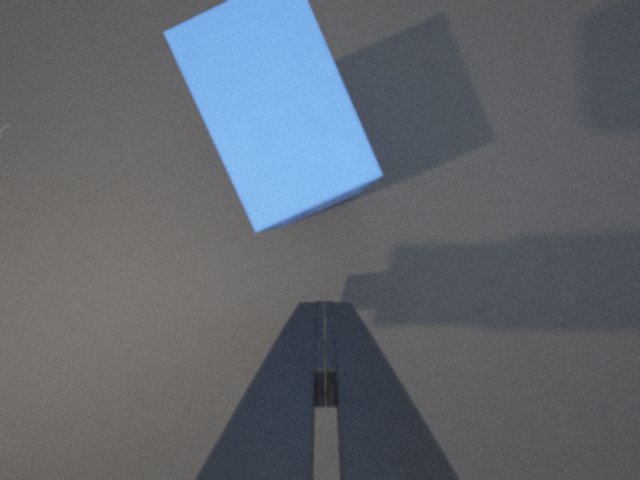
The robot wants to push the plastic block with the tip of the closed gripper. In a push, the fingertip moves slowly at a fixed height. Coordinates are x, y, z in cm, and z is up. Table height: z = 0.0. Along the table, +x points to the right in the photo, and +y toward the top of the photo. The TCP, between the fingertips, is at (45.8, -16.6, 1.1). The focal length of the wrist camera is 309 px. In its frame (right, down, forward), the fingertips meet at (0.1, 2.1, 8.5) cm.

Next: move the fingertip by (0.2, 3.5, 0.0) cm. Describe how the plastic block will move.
It slides, and turns counterclockwise by about 5° (seen from above).
